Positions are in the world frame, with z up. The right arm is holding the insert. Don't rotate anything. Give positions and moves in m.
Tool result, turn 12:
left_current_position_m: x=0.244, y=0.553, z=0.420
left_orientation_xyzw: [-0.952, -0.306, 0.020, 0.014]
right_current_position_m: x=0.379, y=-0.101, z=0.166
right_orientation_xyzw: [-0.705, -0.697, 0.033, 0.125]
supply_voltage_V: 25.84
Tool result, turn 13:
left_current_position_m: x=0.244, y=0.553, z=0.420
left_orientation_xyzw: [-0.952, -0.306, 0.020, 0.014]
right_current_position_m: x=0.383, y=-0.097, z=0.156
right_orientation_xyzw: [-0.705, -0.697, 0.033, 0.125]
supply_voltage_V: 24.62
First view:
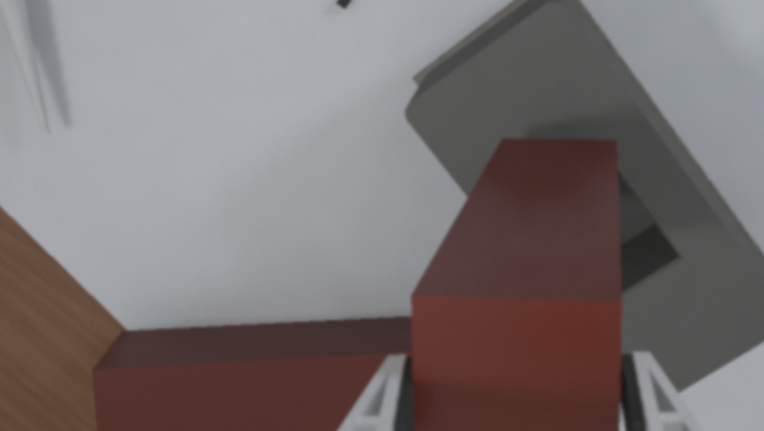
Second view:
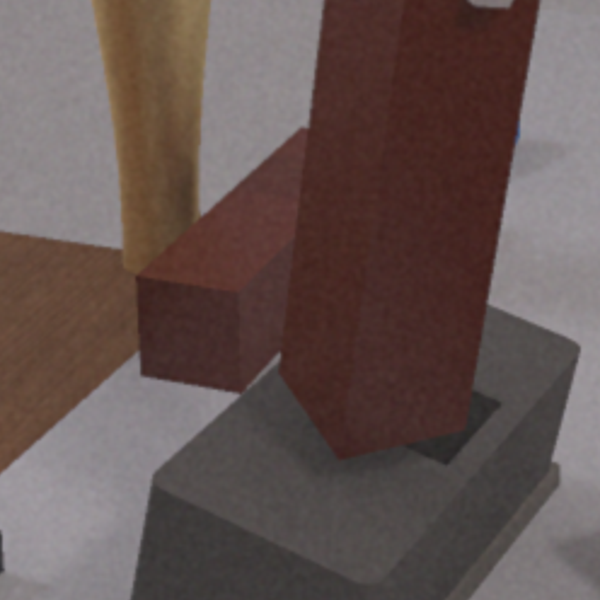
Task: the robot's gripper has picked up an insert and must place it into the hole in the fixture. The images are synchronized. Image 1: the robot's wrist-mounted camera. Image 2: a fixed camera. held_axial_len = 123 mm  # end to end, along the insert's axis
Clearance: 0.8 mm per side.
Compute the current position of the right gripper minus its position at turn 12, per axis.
x=0.004, y=0.004, z=-0.010
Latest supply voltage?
24.62 V
